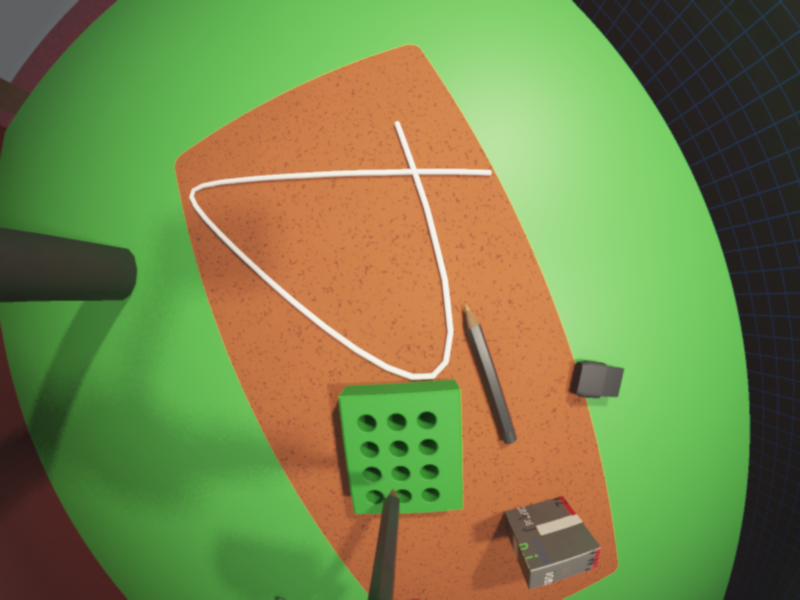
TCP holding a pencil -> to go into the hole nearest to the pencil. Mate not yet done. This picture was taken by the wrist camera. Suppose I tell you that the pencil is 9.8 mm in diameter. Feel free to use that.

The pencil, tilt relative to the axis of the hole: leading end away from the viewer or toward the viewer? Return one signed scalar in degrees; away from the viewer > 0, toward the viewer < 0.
0
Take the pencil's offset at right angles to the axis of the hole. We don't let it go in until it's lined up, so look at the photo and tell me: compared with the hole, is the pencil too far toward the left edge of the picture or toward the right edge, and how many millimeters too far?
Toward the left edge, 3.4 mm
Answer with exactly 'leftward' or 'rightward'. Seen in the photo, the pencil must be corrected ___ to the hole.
rightward
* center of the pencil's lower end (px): (393, 488)
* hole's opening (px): (400, 474)
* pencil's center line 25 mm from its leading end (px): (390, 513)
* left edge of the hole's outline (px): (391, 473)
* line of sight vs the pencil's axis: 32°
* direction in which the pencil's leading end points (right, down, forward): [0.04, 0.01, 1.00]
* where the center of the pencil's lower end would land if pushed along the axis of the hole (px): (394, 476)
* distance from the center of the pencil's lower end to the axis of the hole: 3.9 mm
